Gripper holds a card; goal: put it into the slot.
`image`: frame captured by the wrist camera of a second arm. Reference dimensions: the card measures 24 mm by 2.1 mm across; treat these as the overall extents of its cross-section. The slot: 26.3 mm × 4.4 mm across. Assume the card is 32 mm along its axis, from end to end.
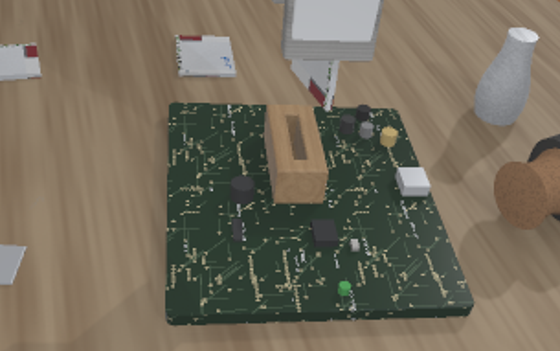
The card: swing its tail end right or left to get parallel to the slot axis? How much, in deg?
right, 1 degree

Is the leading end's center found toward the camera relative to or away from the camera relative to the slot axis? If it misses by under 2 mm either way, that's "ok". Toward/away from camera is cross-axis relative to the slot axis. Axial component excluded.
toward

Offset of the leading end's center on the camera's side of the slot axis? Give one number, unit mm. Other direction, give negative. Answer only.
8.7

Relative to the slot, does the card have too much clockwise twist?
No.
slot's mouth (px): (296, 135)
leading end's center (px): (310, 89)
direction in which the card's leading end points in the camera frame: [-0.11, 0.69, 0.72]

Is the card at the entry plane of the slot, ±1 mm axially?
no
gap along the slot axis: 24.0 mm
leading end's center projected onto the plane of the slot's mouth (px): (302, 151)
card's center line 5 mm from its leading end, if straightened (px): (312, 75)
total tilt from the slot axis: 3 degrees
